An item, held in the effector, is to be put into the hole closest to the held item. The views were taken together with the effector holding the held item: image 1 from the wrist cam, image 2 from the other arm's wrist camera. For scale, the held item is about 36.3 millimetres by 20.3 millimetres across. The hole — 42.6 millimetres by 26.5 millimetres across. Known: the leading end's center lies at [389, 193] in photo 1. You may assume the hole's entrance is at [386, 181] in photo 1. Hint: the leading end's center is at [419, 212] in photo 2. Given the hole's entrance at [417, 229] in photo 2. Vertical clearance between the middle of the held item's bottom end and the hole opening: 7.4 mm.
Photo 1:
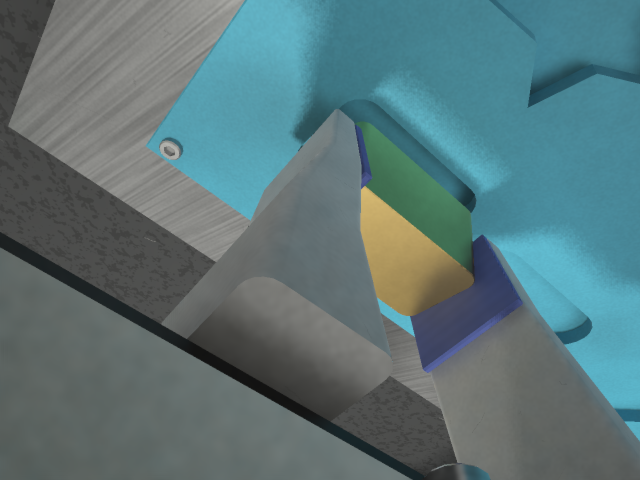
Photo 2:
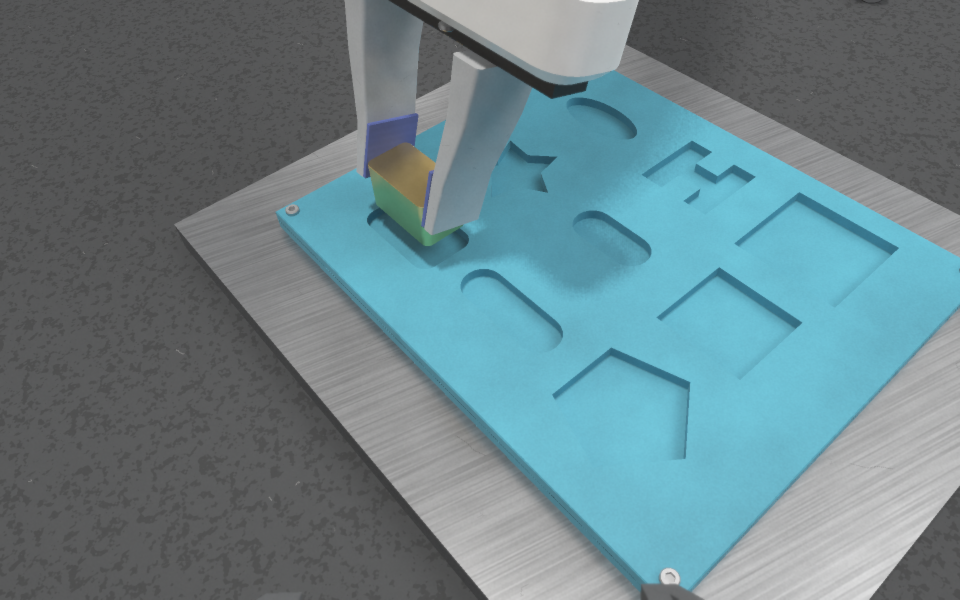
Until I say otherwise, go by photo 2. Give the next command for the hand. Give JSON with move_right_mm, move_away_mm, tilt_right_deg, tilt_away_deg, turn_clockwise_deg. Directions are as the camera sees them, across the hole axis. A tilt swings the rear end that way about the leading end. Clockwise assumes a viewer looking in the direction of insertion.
{"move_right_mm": -1.9, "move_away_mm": -1.6, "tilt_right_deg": 0, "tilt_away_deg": 0, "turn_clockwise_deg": 0}
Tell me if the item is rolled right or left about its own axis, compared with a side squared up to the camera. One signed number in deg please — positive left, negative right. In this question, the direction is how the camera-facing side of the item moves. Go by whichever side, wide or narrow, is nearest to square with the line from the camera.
-32
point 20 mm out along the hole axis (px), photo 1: [378, 236]
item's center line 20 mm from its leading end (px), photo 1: [381, 254]
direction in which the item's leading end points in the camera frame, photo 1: [0.18, -0.68, 0.71]
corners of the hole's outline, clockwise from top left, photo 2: [361, 218], [411, 189], [475, 240], [423, 274]
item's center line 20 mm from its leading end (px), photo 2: [413, 174]
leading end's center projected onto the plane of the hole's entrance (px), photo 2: [421, 225]
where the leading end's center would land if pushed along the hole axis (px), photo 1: [392, 175]
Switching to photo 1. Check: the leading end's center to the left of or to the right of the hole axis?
right
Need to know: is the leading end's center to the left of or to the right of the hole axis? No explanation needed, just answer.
right
